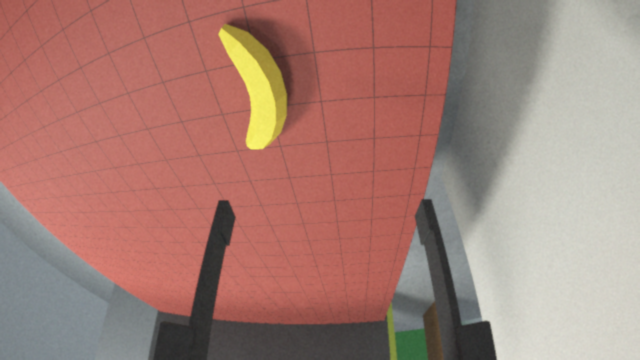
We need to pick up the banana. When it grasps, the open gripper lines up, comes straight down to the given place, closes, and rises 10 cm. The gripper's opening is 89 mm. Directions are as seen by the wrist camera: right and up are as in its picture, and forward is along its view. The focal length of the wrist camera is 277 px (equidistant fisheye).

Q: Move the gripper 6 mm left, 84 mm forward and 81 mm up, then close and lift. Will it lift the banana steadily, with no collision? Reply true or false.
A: false

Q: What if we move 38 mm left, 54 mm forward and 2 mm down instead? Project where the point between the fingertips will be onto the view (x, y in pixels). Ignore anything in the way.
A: (266, 202)

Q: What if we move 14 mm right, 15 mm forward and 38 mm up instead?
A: (350, 133)

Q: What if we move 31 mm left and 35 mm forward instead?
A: (272, 202)

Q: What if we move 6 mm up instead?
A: (325, 196)
